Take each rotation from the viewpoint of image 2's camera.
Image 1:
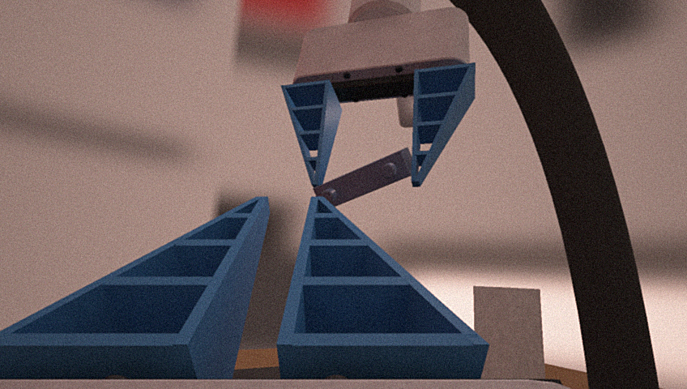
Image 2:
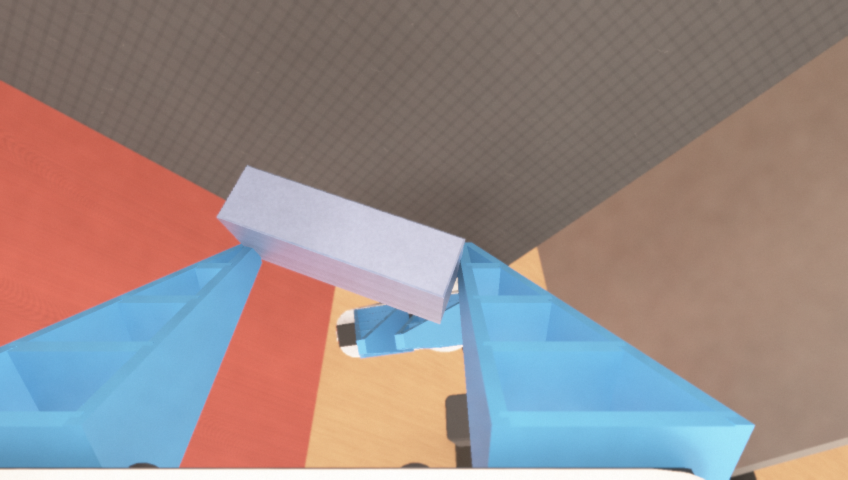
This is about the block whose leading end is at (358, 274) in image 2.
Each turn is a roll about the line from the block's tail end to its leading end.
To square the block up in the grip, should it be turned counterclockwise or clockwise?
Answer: counterclockwise

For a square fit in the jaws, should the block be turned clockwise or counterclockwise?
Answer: counterclockwise
